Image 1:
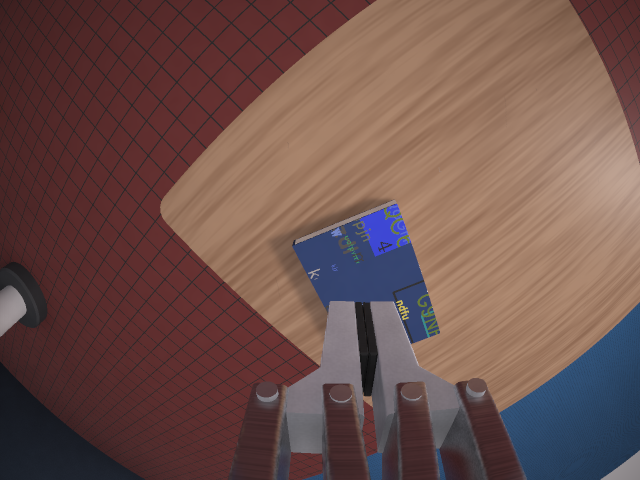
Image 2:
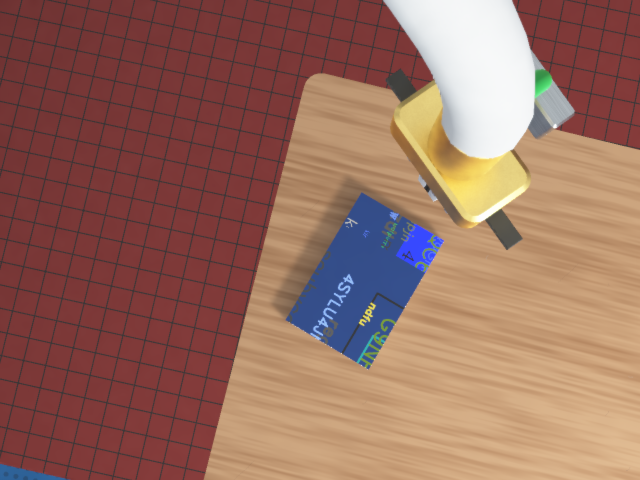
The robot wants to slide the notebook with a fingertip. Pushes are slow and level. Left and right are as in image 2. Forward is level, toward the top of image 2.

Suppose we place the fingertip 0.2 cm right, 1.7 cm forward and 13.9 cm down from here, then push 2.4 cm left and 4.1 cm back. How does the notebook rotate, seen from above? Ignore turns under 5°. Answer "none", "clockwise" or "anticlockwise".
none
